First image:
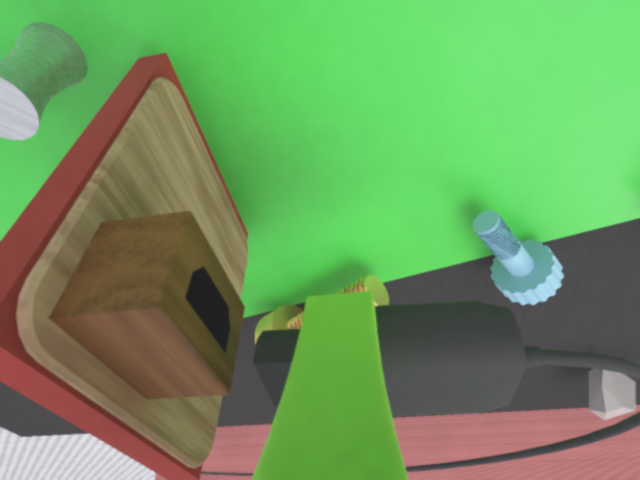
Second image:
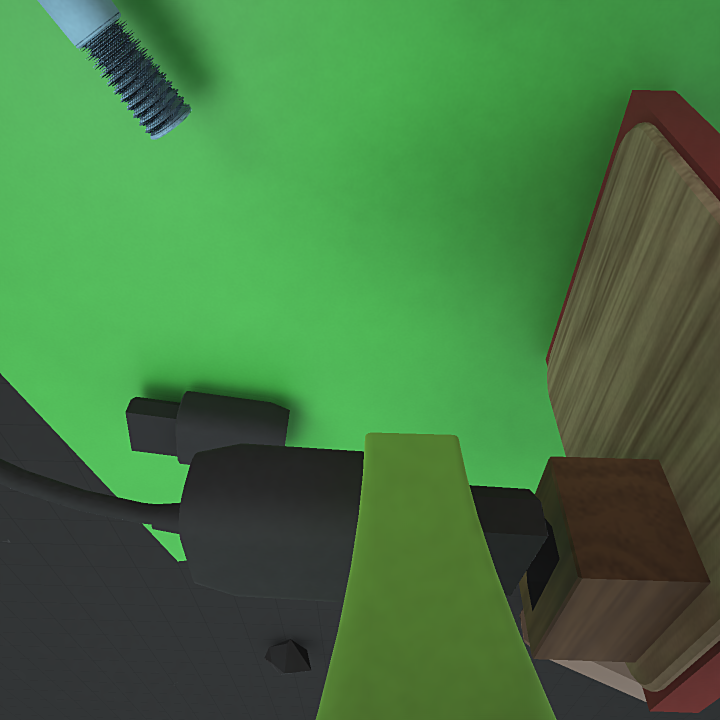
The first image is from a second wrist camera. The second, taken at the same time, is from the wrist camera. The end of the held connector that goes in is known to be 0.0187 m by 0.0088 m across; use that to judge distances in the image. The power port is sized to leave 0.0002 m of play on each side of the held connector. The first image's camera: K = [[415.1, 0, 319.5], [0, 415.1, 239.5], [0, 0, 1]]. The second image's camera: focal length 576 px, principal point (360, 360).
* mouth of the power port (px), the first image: (212, 307)
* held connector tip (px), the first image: (266, 366)
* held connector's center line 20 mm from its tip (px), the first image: (364, 362)
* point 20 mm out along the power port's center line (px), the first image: (315, 297)
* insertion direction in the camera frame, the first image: [-0.98, 0.11, 0.15]
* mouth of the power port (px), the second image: (539, 560)
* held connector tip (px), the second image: (523, 539)
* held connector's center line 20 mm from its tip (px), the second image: (387, 531)
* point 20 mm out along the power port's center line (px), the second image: (422, 557)
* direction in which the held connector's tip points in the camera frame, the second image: [1.00, 0.07, 0.03]
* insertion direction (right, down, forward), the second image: [1.00, 0.03, -0.01]
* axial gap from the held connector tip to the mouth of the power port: 6.7 mm
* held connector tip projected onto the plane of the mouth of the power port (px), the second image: (570, 541)
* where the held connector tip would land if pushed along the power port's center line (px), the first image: (235, 368)
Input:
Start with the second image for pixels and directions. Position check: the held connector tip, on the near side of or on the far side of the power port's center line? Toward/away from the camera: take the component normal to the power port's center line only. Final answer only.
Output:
near side
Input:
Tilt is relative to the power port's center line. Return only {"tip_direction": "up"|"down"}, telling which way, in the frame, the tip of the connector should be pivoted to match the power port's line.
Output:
{"tip_direction": "up"}
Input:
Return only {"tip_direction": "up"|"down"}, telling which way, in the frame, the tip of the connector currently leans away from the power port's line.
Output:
{"tip_direction": "down"}
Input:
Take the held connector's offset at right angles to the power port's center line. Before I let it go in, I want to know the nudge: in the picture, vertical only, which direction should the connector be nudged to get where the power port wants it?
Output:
Down
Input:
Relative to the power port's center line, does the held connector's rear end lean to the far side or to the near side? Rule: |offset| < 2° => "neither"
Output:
near side
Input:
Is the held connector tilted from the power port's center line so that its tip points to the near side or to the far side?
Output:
far side
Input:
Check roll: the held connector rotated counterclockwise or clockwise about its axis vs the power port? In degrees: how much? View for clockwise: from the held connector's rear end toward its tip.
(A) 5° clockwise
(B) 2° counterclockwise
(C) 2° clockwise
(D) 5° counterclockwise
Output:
C
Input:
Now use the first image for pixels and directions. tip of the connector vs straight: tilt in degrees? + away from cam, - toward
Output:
-3°
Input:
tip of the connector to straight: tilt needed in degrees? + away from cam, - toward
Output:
+3°
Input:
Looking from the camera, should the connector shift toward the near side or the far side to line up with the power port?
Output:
Near side
